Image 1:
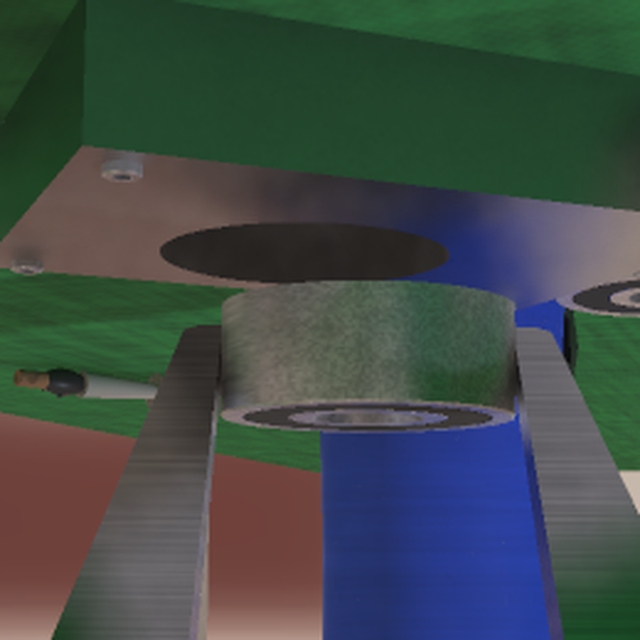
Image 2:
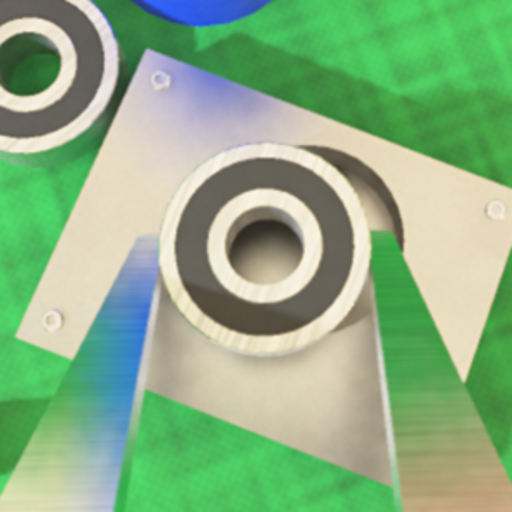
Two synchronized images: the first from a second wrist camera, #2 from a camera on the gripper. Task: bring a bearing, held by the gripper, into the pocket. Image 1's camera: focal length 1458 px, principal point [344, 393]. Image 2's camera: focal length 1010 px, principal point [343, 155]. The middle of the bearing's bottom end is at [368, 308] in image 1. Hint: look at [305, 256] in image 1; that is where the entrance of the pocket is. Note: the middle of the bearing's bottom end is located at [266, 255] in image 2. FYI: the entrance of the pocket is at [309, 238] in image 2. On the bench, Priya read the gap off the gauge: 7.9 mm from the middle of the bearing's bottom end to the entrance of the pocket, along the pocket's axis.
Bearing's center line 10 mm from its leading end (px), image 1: [367, 384]
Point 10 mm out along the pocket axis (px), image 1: [304, 329]
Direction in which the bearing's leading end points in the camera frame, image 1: [0.01, -0.99, 0.12]
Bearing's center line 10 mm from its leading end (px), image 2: [265, 248]
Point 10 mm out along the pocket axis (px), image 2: [310, 230]
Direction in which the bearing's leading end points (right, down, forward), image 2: [-0.05, 0.23, 0.97]
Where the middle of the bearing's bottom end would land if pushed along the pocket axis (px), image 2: [267, 261]
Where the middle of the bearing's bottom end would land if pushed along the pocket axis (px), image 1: [368, 249]

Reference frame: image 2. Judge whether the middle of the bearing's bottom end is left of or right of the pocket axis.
Left

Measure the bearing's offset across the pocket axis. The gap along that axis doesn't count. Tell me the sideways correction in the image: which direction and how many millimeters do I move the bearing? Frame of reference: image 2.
Right, 8 mm

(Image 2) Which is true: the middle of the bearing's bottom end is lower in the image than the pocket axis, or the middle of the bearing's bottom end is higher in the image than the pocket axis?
Lower

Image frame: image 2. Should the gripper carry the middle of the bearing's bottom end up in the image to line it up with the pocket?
Yes

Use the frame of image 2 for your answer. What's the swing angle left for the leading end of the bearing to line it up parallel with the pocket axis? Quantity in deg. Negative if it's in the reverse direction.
0

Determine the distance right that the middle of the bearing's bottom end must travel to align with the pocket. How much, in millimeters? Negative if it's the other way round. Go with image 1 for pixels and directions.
-8

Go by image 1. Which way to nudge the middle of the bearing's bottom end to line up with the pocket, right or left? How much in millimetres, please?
Left, 8 mm
